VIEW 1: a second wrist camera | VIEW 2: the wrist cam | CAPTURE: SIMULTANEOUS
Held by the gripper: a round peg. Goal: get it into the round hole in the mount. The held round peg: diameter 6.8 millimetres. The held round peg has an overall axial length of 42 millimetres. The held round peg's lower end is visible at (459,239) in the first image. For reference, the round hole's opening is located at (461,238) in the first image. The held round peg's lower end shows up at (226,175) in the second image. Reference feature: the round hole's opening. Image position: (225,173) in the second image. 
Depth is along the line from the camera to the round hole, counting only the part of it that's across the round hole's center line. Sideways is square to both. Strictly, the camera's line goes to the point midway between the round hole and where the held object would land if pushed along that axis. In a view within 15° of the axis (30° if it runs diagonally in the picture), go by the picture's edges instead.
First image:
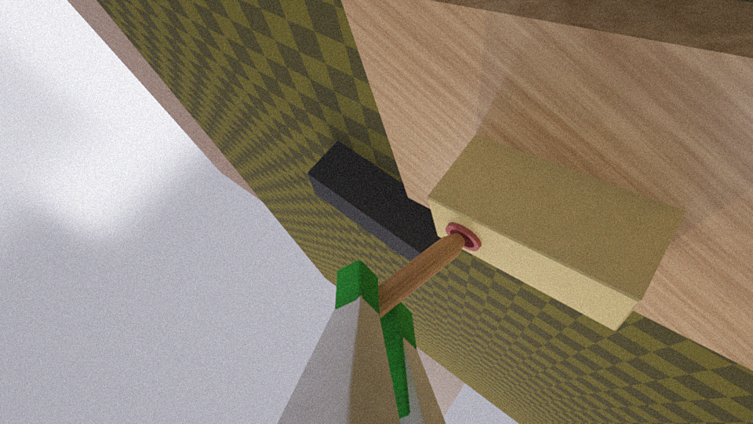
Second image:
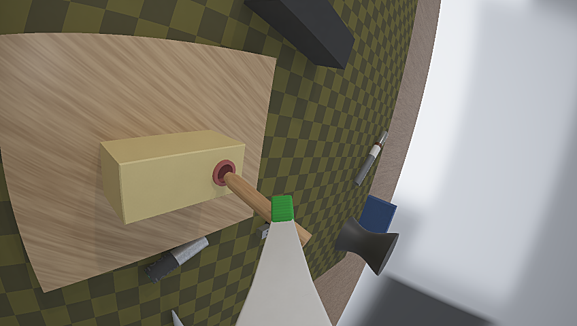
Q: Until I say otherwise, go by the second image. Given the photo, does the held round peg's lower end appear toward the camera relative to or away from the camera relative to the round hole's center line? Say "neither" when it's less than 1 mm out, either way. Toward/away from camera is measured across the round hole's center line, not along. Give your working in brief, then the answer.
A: The second image: tip at (226,175), round hole at (225,173)
The first image: tip at (459,239), round hole at (461,238)
Let g be the gap along the axis, d the offset away from the second image's camera, and s the offset downward in the second image
s ≈ 0.5 mm
In the second image it looks 1.0 mm out along the axis: 0.72 g + 0.69 d = 1.0
In the first image it looks 0.6 mm out along the axis: 0.93 g - 0.08 d - 0.35 s = 0.6
Solving: g = 0.9 mm, d = 0.5 mm
Answer: neither

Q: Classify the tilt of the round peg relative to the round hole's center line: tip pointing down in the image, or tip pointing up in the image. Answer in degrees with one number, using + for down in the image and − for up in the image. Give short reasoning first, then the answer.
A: Tip at (226,175)
30 mm back along its center line: (281,222)
If it were straight, that would be at (282,205)
The difference has a component of 15.5 px down in the image
At about 2.73 px/mm, that's 15.5 / 2.73 = 5.7 mm
Its tail end leans asin(5.7 / 30) = 11° that way, so its tip points up in the image
Answer: -11

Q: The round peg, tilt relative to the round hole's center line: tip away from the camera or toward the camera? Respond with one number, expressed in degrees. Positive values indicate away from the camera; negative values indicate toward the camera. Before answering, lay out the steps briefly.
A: If it were straight, the round peg would be seen about 47° from end-on
It's seen about 64° from end-on
Its tail end leans 64 - 47 = 17° away from the camera, so its tip points toward the camera
Answer: -17

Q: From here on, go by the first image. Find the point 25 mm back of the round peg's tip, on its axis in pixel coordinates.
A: (396,288)

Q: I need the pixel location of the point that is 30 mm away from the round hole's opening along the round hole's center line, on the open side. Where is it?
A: (401,323)

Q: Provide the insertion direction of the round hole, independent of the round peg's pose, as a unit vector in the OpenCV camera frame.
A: [0.60, -0.74, 0.30]

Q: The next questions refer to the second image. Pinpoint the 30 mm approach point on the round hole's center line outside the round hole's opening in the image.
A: (280,203)

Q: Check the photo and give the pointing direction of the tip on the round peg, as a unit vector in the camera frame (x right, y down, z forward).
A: [-0.76, -0.57, 0.31]

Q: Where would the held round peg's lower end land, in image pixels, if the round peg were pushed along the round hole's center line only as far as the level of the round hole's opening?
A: (225,175)

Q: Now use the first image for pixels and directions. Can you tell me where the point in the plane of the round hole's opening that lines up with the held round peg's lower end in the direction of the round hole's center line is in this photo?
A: (460,237)
